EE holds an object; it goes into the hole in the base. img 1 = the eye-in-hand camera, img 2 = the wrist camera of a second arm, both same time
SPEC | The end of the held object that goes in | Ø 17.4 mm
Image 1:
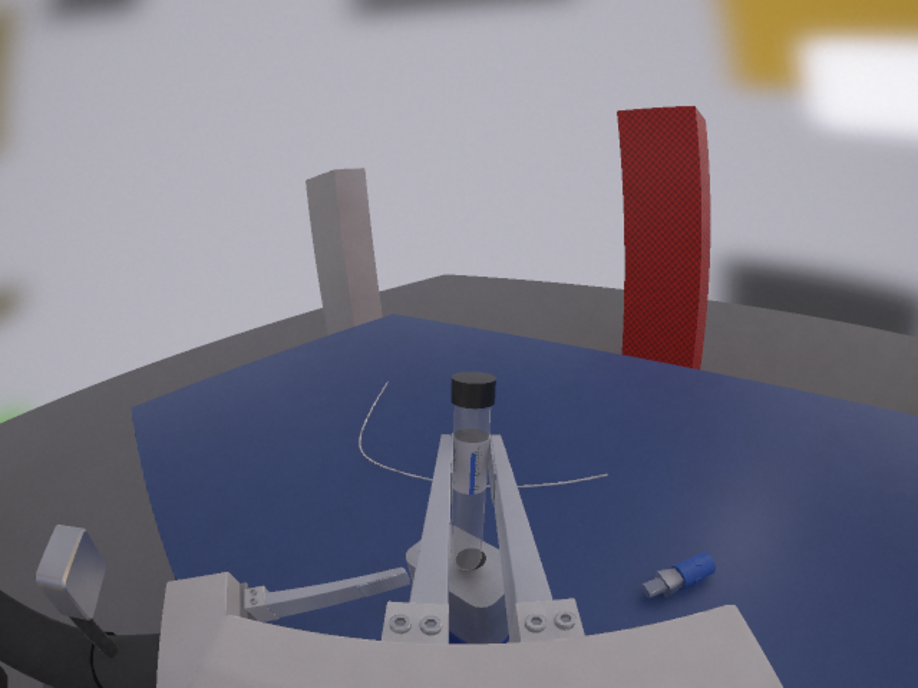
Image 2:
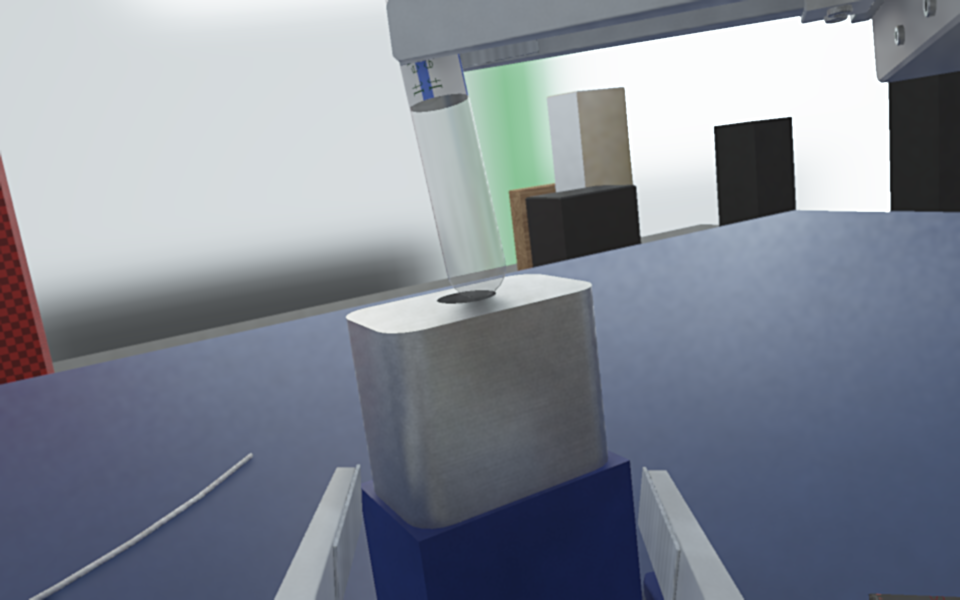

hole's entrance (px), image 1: x=470, y=558
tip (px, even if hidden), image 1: x=465, y=566
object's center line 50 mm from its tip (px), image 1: x=468, y=496
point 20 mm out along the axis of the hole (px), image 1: x=468, y=536
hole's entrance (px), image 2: x=466, y=296
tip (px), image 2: x=482, y=296
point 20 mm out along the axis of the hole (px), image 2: x=457, y=230
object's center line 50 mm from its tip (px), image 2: x=444, y=127
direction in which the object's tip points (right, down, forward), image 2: [0.22, 0.97, 0.04]
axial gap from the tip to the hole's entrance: 0.0 cm
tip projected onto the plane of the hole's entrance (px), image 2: x=482, y=298
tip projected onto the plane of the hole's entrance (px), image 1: x=465, y=567

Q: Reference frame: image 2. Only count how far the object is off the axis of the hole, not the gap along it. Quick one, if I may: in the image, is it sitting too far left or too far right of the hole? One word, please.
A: right

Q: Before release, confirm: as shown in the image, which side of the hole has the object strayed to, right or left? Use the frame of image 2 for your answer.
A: Right

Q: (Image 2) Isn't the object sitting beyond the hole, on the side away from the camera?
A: No

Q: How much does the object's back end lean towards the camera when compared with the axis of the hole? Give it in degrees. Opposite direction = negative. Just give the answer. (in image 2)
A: -9.0

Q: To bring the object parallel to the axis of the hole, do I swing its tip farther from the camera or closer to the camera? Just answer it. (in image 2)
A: farther

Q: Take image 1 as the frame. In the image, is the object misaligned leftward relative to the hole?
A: Yes
